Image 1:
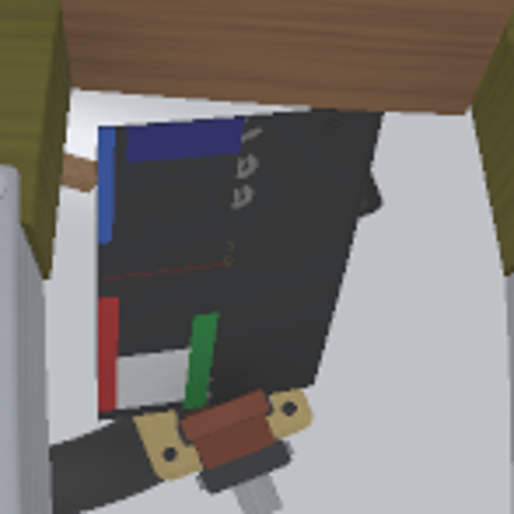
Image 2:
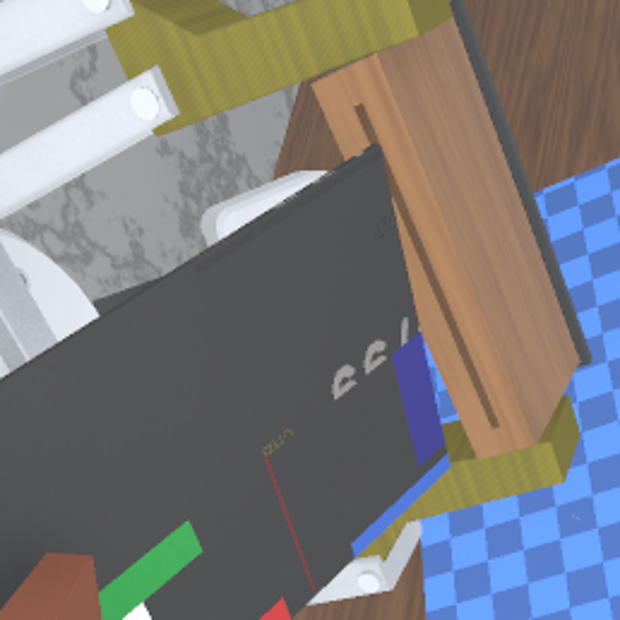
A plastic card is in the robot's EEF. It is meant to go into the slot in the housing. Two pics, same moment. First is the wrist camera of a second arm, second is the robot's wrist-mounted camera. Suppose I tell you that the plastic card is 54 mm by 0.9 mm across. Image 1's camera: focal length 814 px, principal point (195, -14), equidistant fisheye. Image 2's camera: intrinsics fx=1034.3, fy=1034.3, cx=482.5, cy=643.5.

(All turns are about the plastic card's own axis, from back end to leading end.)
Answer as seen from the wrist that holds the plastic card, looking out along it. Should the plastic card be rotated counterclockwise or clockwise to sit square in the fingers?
clockwise

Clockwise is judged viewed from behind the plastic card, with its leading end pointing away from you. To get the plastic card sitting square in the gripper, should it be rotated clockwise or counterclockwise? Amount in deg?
14° clockwise

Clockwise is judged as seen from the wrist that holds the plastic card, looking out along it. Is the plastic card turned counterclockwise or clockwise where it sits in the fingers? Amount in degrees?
14° counterclockwise
